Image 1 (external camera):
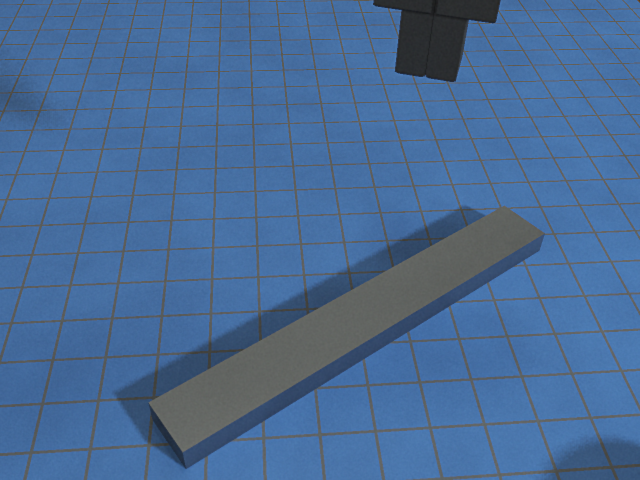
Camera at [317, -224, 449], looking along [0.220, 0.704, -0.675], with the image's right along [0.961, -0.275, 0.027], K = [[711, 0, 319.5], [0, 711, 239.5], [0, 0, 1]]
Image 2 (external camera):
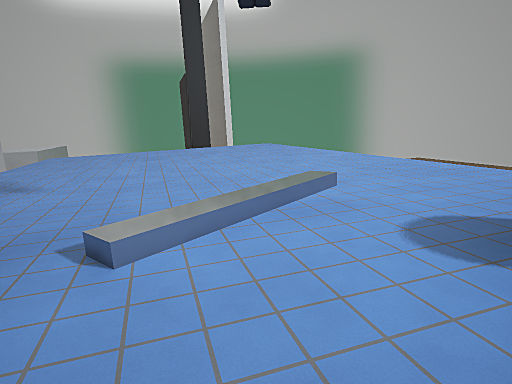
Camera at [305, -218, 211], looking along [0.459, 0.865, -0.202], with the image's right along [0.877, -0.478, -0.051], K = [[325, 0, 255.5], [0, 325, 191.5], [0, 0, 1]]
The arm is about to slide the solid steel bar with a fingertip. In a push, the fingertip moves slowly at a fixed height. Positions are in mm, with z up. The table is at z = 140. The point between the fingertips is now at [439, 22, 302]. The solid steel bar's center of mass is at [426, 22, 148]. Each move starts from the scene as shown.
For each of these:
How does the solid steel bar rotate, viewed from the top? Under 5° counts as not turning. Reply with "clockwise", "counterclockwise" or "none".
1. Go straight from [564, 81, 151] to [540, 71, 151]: none
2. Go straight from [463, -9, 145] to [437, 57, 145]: counterclockwise
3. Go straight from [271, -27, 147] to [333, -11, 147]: none
